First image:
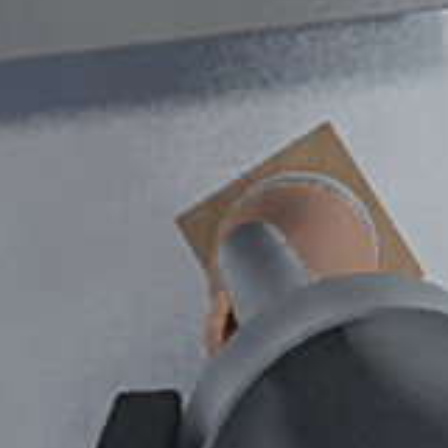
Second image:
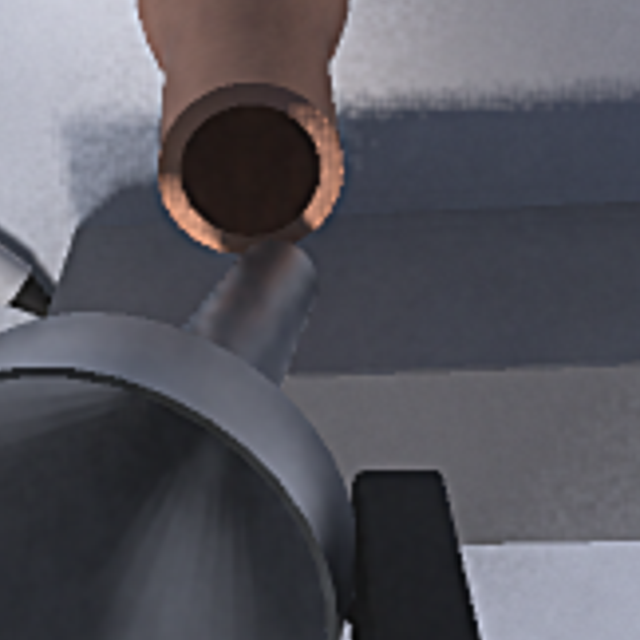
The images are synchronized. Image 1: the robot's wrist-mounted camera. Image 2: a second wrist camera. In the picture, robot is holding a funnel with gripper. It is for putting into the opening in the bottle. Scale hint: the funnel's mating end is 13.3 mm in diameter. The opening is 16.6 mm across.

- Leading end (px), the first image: [252, 256]
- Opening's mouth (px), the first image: [277, 336]
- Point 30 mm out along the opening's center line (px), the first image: [265, 386]
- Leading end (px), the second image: [275, 282]
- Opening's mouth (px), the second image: [250, 173]
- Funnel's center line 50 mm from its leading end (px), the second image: [159, 479]
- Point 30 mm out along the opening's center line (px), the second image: [256, 321]
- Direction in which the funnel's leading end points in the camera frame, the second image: [0.24, -0.56, 0.79]
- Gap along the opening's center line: 3.7 mm
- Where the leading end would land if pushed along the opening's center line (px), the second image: [274, 266]
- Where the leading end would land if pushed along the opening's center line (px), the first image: [254, 251]
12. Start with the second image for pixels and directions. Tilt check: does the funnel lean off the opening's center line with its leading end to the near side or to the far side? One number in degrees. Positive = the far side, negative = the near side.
13
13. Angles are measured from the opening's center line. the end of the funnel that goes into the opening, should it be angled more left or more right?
left
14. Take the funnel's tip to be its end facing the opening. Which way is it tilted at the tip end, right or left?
right
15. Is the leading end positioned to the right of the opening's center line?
Yes
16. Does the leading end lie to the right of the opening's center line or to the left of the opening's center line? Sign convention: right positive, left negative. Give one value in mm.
2.3
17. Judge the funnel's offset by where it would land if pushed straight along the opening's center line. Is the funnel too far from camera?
Yes
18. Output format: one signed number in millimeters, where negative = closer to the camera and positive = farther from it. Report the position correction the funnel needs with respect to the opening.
-12.6
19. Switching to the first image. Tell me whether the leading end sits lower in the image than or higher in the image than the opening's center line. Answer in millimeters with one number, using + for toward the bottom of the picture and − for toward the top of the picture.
-12.3
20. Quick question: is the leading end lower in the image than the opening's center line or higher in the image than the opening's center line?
Higher
